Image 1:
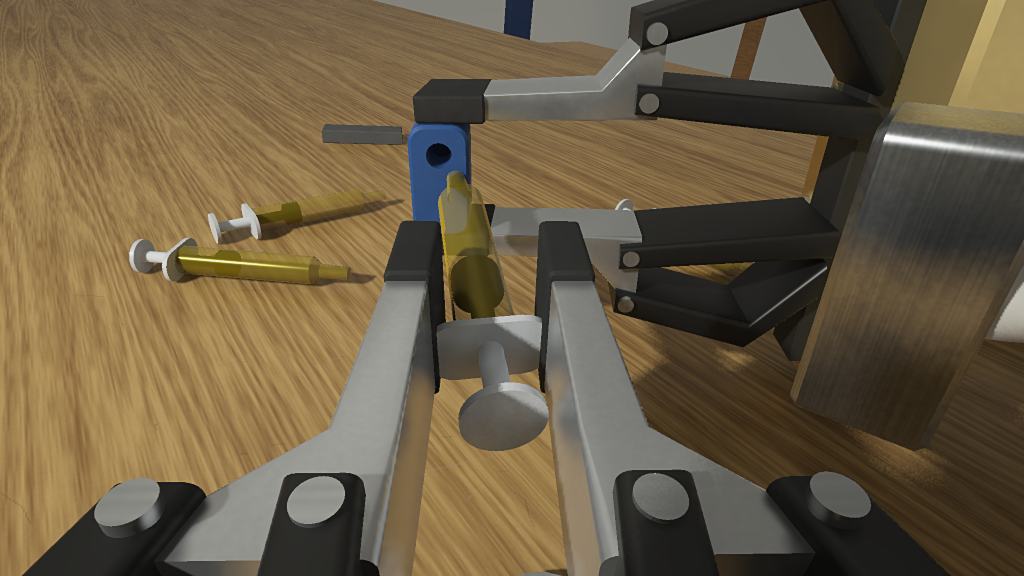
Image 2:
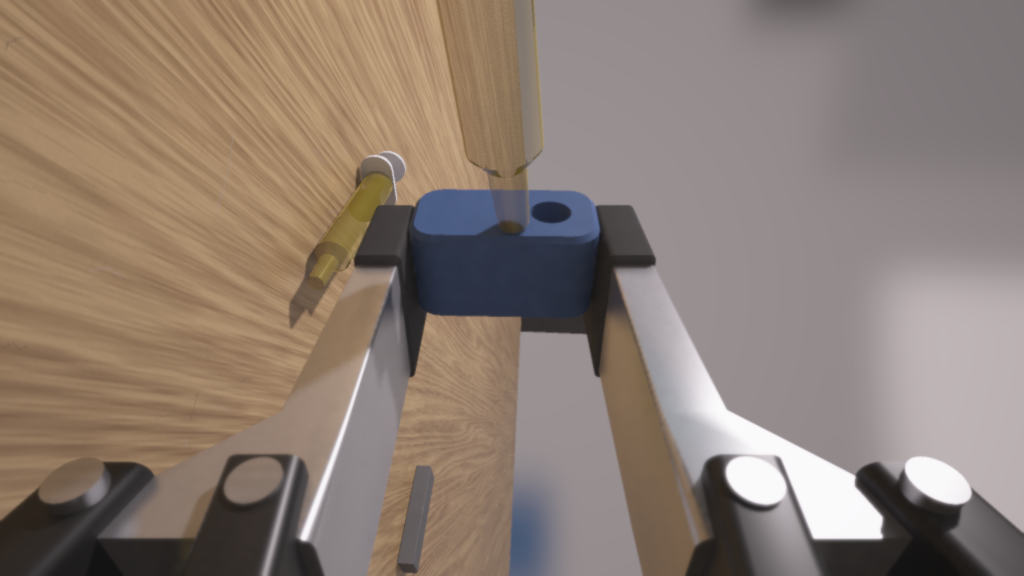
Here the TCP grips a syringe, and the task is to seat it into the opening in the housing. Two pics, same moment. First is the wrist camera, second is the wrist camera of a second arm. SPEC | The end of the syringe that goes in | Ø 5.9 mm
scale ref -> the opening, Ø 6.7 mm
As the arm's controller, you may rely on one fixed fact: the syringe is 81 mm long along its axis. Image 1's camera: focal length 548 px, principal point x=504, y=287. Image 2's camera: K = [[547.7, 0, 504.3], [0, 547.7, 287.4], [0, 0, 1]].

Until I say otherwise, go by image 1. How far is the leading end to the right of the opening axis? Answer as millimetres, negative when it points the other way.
5
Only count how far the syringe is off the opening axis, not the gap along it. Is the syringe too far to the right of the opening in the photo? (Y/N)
Y
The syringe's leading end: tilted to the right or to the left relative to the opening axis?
left
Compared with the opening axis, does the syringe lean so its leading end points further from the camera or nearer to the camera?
nearer
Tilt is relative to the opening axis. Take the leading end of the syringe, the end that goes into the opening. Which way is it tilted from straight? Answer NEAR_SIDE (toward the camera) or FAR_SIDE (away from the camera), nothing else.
NEAR_SIDE
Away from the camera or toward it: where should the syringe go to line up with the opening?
Toward it
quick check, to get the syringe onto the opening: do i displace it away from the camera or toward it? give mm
toward the camera, 5 mm
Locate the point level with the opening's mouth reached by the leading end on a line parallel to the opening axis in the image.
x=455, y=178
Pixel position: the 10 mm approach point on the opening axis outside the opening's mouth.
x=435, y=168
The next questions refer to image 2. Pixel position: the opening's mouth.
x=550, y=212
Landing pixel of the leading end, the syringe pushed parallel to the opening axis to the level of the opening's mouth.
x=514, y=225
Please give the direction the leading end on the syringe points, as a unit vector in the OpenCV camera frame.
[0.11, 0.68, 0.73]
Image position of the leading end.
x=514, y=223
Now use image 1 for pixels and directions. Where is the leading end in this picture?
x=455, y=178
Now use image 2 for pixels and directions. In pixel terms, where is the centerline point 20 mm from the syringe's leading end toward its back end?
x=498, y=104
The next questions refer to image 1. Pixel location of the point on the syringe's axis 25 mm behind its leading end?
x=465, y=226
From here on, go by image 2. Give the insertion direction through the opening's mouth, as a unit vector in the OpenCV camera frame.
[0.00, 0.77, 0.64]
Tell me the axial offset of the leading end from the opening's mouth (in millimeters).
1
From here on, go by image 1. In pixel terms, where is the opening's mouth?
x=438, y=156
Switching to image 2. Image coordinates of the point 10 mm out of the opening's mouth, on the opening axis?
x=554, y=154
